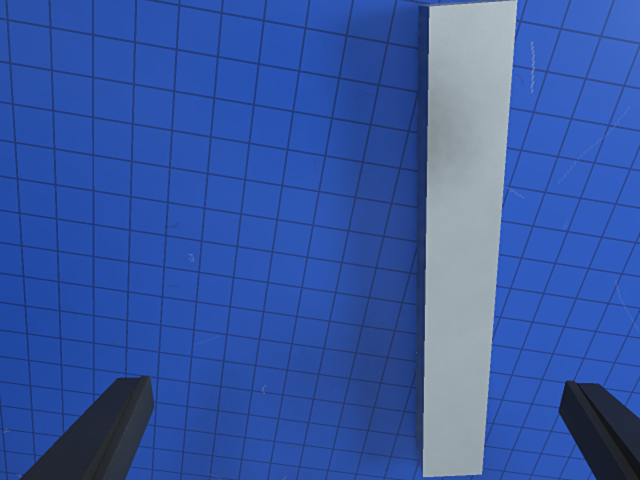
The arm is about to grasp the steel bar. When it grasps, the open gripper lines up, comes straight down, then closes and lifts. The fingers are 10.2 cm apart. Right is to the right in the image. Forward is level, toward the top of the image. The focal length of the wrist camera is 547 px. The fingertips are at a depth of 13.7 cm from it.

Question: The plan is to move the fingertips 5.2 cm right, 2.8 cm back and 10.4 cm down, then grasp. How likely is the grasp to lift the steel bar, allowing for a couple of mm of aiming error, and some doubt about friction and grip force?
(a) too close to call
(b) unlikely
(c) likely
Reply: a

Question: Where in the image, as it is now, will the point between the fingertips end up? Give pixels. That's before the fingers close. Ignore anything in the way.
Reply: (458, 286)

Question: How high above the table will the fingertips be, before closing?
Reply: 1.7 cm

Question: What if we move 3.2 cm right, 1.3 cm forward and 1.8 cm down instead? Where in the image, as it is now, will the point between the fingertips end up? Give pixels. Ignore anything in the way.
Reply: (474, 311)

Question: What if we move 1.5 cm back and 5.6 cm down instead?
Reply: (346, 321)
